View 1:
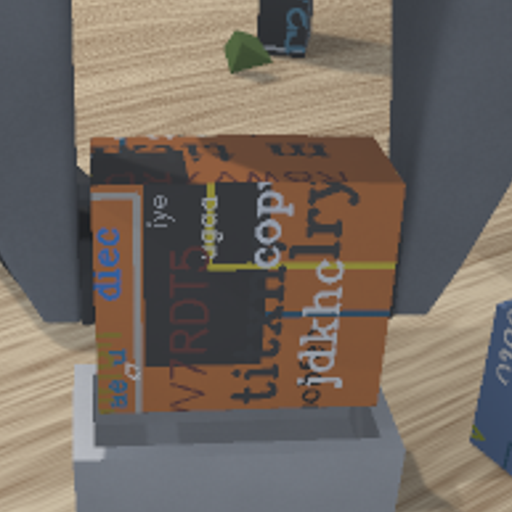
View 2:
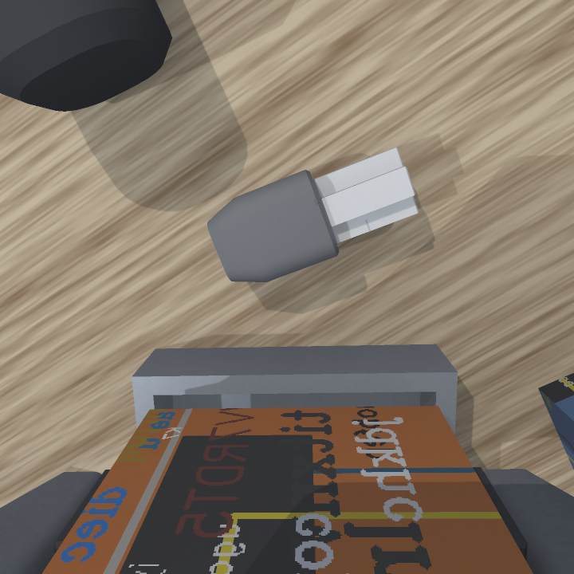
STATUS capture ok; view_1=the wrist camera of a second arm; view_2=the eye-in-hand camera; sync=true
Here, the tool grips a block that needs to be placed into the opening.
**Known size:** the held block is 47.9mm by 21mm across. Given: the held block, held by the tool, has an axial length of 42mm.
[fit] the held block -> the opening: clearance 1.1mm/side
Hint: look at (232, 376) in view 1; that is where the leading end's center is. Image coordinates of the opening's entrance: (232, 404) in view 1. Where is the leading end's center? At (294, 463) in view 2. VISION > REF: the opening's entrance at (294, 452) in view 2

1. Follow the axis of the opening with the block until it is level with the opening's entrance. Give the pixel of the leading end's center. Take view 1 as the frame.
(231, 401)
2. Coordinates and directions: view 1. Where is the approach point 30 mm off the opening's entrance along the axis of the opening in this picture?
(239, 255)
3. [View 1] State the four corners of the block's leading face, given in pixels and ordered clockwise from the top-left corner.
(97, 349), (352, 343), (376, 406), (98, 414)
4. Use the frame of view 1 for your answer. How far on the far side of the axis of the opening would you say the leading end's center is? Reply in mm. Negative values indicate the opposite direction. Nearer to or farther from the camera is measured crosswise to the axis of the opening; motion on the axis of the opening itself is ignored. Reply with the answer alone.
1
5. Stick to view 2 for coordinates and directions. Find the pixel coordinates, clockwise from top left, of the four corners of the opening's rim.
(153, 395), (436, 391), (432, 508), (163, 509)
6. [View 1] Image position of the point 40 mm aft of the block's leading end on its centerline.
(241, 168)
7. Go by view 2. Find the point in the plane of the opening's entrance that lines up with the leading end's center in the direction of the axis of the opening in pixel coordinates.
(294, 447)
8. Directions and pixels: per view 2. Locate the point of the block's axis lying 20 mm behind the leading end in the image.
(290, 547)
